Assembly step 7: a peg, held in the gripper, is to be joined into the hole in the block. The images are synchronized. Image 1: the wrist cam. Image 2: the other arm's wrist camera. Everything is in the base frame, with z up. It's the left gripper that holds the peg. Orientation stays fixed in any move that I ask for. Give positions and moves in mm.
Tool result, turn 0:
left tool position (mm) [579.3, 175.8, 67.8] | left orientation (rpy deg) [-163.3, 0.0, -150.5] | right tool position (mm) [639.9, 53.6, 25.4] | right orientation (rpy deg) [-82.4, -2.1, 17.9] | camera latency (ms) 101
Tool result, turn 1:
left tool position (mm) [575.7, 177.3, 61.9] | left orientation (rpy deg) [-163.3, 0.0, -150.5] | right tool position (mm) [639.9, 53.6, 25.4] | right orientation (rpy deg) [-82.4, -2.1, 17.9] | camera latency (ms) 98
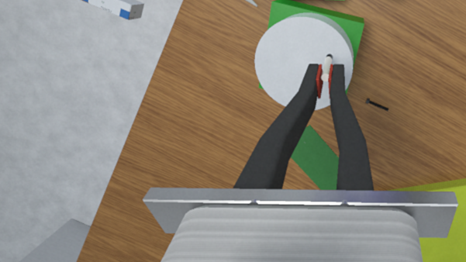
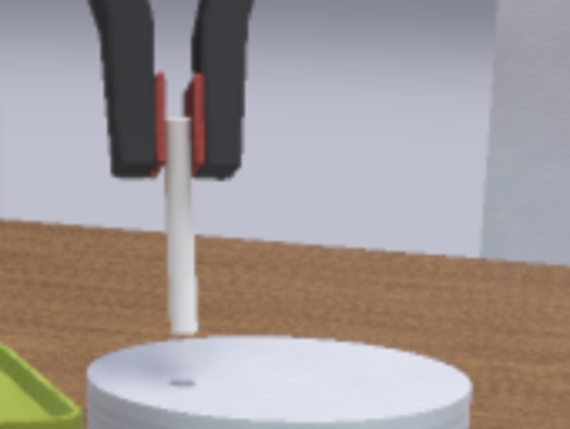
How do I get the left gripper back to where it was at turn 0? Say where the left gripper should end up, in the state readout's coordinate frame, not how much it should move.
[579.3, 175.8, 67.8]
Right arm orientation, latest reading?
[-82.4, -2.1, 17.9]
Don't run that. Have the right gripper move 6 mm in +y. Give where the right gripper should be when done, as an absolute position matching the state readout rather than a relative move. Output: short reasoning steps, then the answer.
Now at [639.9, 53.6, 25.4]
Move by [0.0, 6.0, 0.0]
x: 639.9 + 0.0 = 639.9
y: 53.6 + 6.0 = 59.6
z: 25.4 + 0.0 = 25.4
=> [639.9, 59.6, 25.4]
